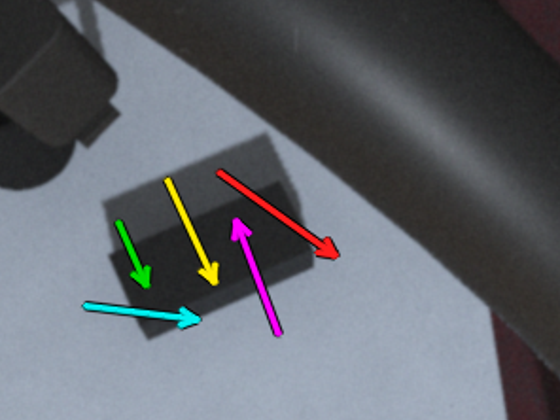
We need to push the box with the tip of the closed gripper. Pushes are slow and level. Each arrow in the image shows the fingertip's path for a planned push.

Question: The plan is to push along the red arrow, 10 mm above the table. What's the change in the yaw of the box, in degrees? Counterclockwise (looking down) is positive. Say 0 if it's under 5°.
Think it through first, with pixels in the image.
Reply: The push goes from (219, 172) to (334, 255).
In the image, it goes mostly right.
The center of mass is at (213, 261). Projected to the push's height, it's at (214, 265).
The push's line passes above the center of mass.
Pushing right, above the center of mass, turns it clockwise.
Answer: -46
